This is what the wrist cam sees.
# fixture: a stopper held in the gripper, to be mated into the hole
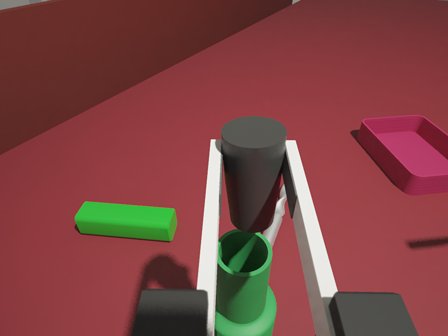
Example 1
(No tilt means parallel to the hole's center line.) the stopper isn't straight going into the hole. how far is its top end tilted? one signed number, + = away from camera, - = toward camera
+3°
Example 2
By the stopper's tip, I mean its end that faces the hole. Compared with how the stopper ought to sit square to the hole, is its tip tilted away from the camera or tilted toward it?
Toward it
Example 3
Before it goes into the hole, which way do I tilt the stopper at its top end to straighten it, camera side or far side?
Camera side
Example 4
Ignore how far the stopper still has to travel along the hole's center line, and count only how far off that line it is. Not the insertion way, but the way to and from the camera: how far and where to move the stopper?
5 mm closer to the camera
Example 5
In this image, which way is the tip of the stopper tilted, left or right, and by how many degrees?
Right, 2 degrees
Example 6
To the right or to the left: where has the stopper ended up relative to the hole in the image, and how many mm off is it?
To the right, 3 mm
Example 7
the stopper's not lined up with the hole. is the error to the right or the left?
to the right
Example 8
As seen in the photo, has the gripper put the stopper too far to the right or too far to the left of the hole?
It has put it too far to the right.
